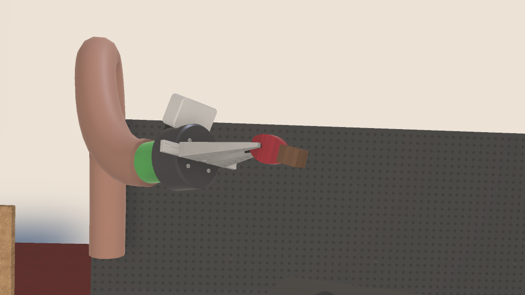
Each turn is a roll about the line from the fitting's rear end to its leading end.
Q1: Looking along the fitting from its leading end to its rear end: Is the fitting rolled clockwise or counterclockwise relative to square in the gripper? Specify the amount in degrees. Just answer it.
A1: Counterclockwise, 6 degrees
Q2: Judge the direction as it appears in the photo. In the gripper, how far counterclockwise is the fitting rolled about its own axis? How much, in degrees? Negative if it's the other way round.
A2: 6
